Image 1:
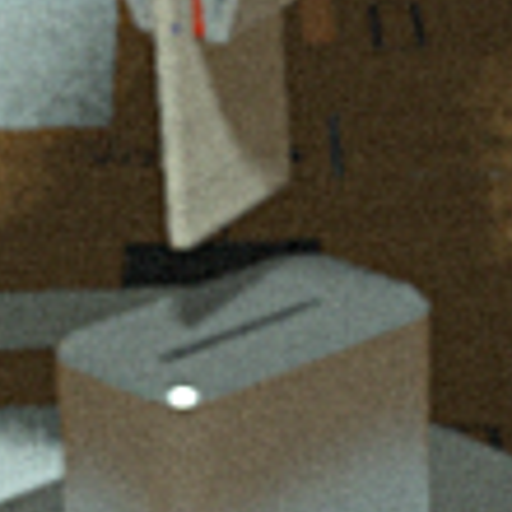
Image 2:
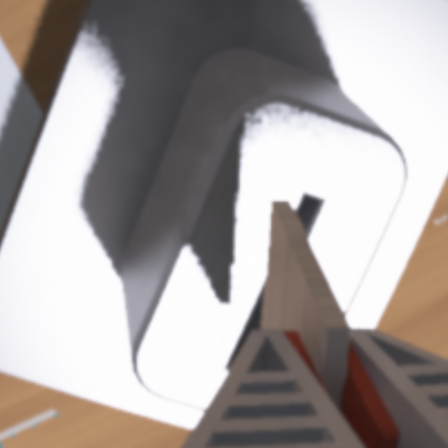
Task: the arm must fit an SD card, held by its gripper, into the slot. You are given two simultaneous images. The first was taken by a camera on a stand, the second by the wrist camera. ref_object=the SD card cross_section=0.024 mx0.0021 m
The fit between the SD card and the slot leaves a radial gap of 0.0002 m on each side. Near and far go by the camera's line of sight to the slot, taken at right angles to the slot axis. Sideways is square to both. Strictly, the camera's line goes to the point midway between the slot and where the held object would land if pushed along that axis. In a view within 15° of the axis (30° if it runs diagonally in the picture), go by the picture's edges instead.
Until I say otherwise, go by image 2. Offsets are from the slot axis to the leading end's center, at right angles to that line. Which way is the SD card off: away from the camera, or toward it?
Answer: toward
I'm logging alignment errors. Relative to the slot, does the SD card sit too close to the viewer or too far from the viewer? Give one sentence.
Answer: It sits too close to the viewer.
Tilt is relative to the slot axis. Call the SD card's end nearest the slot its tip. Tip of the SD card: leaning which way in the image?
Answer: Right
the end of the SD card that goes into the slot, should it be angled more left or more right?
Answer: left
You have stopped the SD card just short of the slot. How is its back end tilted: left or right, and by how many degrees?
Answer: Left, 2°
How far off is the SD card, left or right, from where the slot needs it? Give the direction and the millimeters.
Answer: 0.9 mm left
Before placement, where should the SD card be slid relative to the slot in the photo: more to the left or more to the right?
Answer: It should be slid more to the right.
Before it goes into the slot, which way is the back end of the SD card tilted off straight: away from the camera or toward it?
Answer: The back end is tilted 2° toward the camera.
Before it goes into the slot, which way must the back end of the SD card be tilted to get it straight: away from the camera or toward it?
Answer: The back end must be tilted 2° away from the camera.
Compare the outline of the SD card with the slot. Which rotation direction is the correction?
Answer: Clockwise
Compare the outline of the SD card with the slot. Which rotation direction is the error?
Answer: Counterclockwise
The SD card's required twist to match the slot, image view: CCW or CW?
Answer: CW
